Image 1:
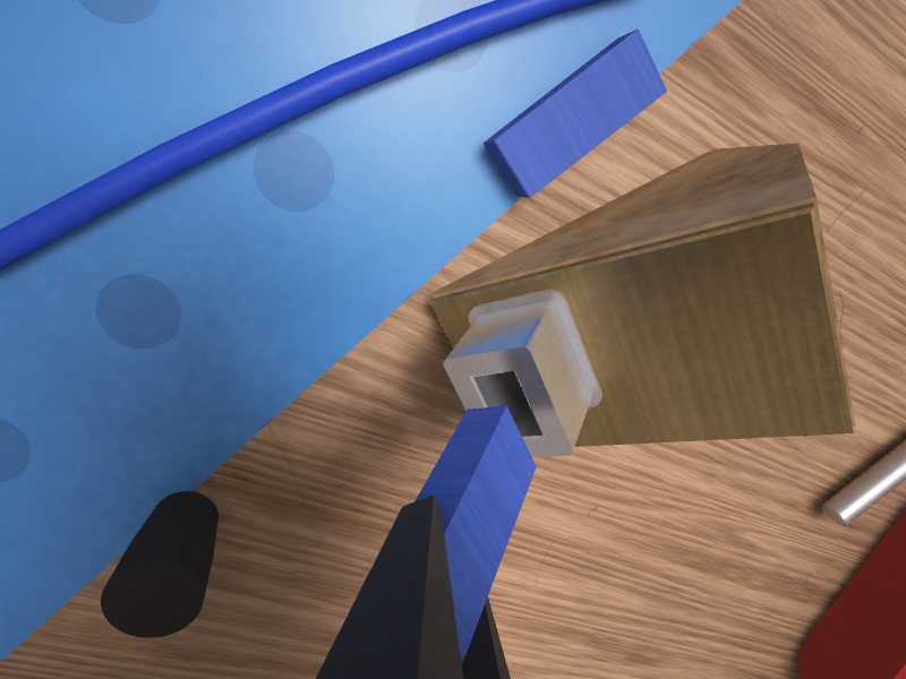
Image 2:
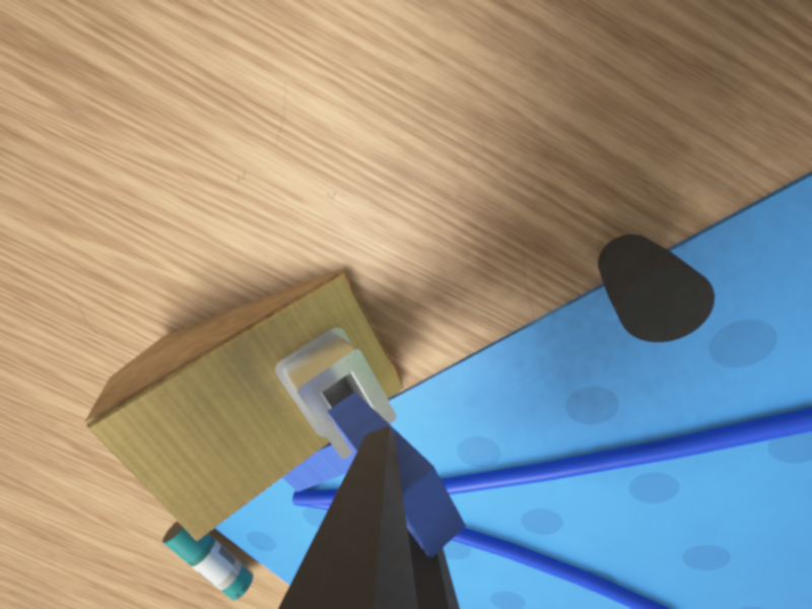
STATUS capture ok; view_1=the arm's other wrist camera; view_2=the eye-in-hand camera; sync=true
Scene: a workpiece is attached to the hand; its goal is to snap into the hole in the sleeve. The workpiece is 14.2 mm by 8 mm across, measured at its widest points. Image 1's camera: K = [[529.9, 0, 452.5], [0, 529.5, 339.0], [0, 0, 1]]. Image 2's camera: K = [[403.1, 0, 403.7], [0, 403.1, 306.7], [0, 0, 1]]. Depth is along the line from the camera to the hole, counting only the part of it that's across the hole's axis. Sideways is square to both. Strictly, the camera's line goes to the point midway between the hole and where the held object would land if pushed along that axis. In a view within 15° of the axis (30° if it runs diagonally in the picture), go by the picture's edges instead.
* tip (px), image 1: (502, 437)
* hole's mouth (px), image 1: (507, 407)
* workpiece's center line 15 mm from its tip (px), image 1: (472, 502)
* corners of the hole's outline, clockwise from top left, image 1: (472, 378), (513, 372), (541, 436), (501, 439)
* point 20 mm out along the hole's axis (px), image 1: (466, 482)
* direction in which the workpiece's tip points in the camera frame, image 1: [0.39, -0.55, 0.74]
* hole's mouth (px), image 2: (350, 404)
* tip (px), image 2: (354, 423)
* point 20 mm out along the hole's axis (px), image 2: (381, 438)
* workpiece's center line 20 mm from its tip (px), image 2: (387, 461)
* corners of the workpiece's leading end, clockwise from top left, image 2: (326, 410), (354, 391), (380, 434), (354, 454)
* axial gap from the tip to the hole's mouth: 9 mm
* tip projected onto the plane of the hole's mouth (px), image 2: (342, 409)
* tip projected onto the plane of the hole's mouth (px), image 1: (518, 407)
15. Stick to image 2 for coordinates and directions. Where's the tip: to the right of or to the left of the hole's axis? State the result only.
left
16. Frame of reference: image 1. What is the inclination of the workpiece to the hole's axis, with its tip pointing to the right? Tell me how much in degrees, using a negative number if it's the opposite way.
-1.6
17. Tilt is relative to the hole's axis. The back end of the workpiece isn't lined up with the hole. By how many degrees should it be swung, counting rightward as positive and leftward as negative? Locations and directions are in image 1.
-1.6°
